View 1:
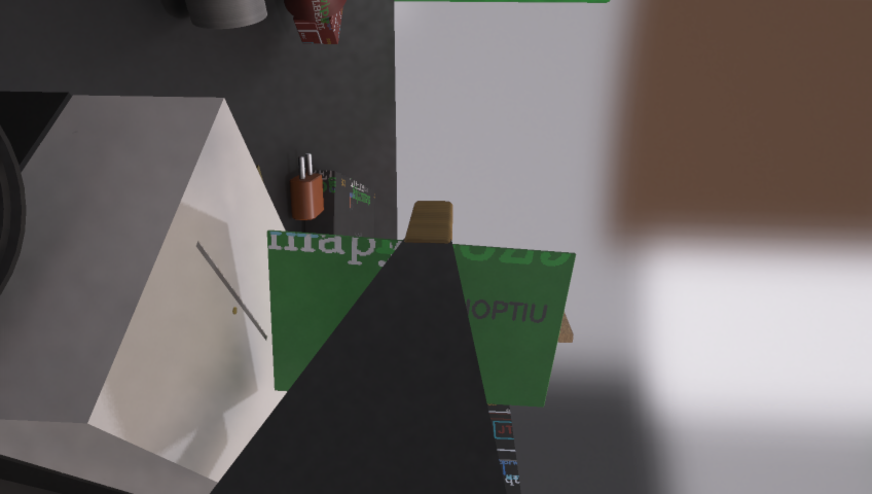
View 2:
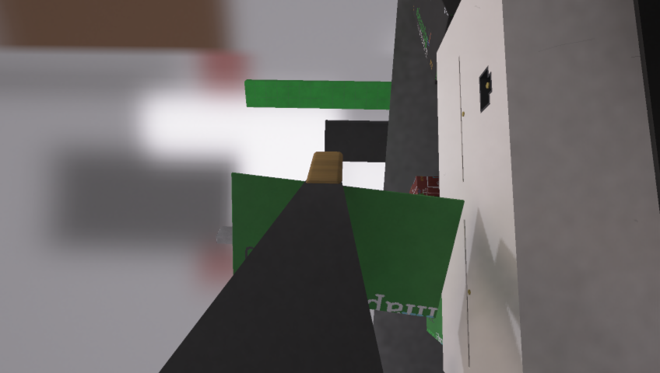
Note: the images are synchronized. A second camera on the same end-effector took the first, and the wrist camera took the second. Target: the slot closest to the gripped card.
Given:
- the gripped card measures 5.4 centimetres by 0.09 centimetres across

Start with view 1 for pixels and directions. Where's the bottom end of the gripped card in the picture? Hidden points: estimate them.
[271, 315]
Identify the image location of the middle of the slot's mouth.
[237, 298]
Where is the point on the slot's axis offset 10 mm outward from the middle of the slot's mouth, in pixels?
[273, 299]
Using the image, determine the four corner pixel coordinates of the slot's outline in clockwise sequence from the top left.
[199, 242], [266, 335], [265, 339], [198, 248]
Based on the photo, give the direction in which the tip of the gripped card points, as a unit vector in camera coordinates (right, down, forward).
[-1.00, -0.07, -0.04]
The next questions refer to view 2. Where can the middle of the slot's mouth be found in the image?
[466, 291]
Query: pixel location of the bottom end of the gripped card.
[449, 263]
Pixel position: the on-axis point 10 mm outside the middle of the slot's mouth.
[440, 290]
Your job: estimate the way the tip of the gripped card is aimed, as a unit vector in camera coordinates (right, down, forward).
[0.99, 0.12, -0.06]
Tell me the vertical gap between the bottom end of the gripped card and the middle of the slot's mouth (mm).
6.4
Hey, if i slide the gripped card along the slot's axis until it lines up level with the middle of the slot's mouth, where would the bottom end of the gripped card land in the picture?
[465, 263]
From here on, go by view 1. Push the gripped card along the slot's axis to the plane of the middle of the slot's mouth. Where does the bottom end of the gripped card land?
[249, 314]
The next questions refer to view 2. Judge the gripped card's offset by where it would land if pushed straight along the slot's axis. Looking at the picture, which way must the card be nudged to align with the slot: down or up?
Down
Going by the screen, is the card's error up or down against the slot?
The error is up on the screen.
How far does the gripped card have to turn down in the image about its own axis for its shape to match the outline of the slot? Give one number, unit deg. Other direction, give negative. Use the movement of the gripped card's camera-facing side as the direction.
-33
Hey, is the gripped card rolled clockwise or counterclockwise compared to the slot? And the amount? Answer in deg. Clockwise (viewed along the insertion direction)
33° clockwise
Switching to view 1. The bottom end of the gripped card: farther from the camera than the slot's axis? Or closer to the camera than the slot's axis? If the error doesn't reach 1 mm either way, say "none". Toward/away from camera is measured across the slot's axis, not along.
Farther
